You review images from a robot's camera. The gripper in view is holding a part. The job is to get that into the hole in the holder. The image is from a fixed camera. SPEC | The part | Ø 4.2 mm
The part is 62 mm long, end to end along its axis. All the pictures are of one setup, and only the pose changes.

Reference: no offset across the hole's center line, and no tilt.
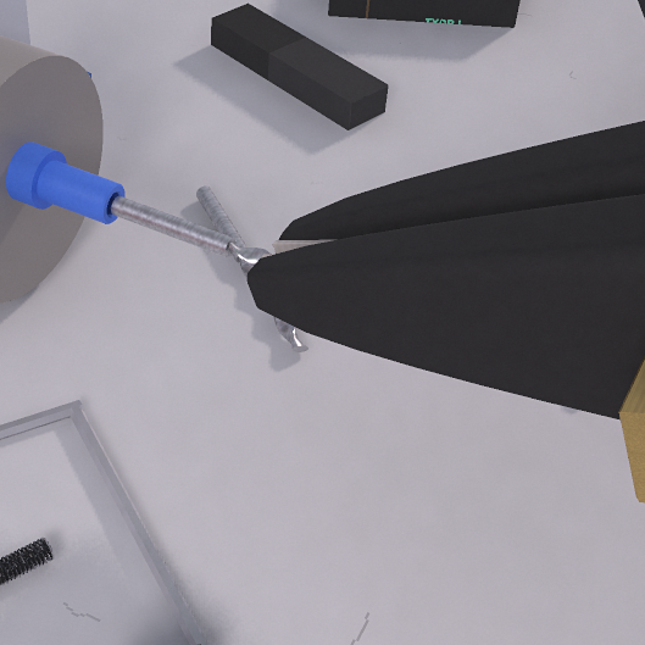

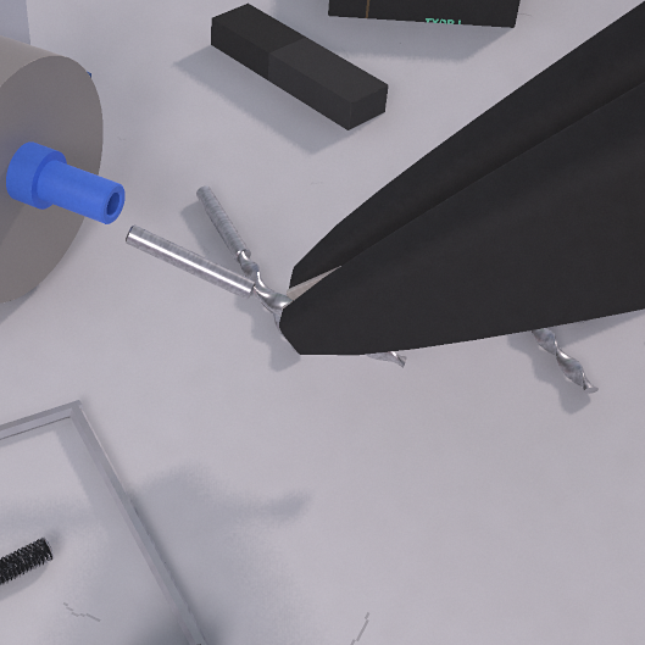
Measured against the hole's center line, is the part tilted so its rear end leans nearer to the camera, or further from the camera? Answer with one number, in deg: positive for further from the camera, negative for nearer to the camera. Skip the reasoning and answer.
+18.9

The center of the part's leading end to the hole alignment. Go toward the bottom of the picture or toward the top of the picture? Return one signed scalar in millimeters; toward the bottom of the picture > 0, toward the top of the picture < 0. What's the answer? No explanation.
-4.5

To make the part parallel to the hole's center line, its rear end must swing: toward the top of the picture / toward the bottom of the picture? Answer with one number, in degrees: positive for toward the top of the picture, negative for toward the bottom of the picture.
+4.4

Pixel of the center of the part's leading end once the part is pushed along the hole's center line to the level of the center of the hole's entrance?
[101, 222]

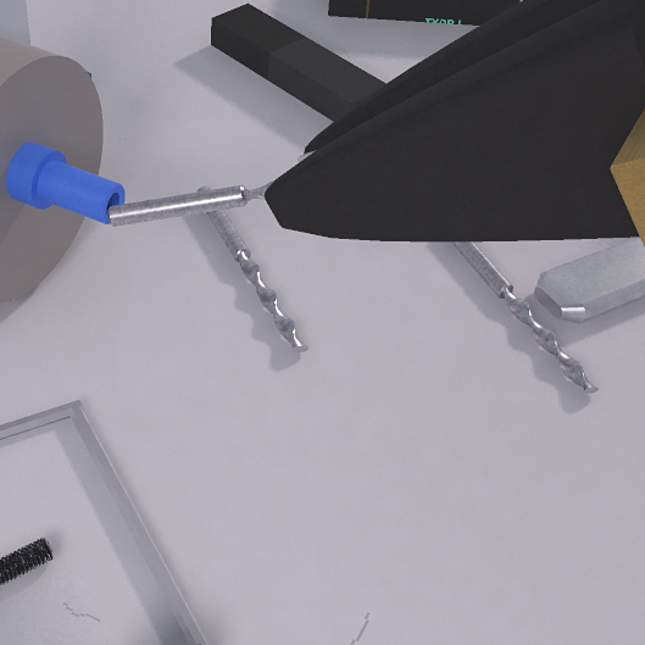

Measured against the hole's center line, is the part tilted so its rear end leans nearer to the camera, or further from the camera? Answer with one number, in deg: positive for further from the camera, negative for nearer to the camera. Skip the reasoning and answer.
+8.9

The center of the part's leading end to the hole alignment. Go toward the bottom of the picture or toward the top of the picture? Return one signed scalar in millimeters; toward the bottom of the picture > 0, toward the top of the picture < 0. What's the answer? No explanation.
-2.6

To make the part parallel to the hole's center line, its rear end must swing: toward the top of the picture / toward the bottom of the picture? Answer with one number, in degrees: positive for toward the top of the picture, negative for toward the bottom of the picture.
-28.3

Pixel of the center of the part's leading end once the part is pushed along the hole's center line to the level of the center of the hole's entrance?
[94, 210]

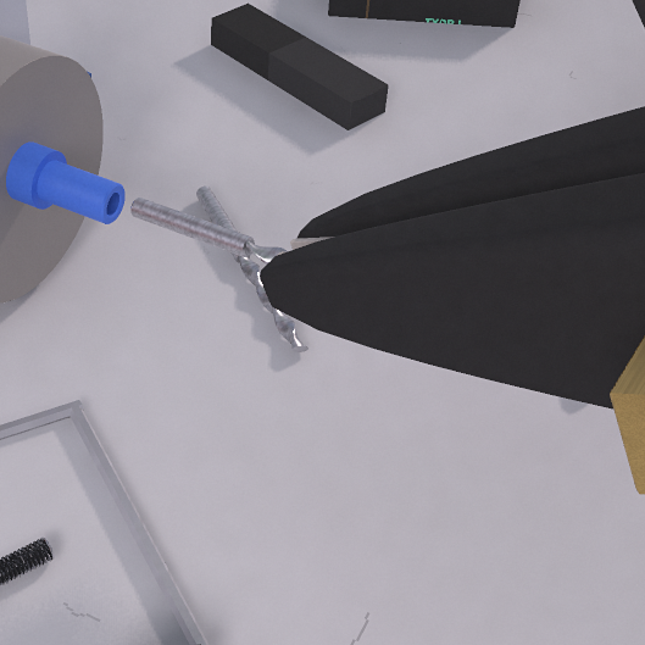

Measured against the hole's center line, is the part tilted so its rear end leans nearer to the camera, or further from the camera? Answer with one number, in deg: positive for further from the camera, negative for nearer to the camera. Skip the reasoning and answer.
-5.7

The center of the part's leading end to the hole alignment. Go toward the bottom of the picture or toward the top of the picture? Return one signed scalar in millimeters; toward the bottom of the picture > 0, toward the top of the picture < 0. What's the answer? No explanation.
+1.2

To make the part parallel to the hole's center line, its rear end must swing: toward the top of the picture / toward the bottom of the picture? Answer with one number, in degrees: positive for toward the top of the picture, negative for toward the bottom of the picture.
-0.4

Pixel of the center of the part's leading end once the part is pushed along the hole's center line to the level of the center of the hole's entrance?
[114, 198]

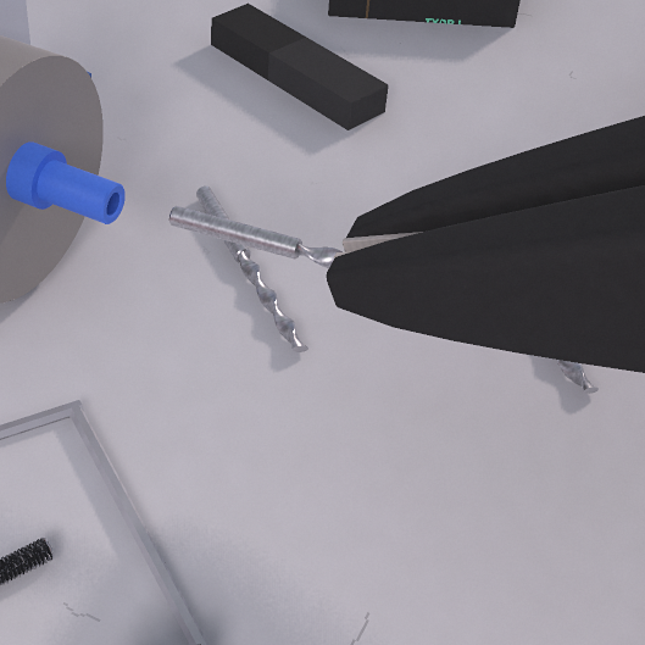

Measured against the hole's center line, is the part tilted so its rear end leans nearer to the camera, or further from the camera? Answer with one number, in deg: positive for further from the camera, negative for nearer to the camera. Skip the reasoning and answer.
+5.2

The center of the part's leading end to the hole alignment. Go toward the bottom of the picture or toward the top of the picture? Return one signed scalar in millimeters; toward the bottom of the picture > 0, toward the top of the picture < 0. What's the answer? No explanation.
+2.1

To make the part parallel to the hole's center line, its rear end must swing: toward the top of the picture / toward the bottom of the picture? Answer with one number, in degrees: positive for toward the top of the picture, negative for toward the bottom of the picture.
-4.8

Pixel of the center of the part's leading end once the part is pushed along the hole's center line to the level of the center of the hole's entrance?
[123, 197]
